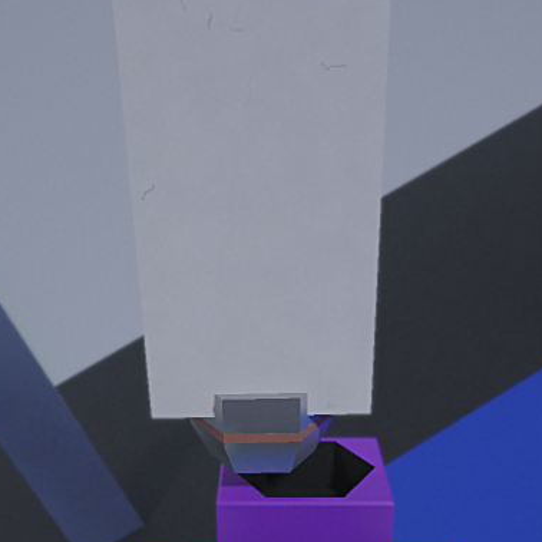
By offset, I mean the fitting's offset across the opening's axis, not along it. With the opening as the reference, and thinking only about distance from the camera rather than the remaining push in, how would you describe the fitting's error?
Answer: Closer to the camera than the target
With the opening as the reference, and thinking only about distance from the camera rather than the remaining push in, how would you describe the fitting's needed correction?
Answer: Further from the camera
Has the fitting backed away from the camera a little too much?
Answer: No
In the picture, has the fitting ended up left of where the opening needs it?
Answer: Yes
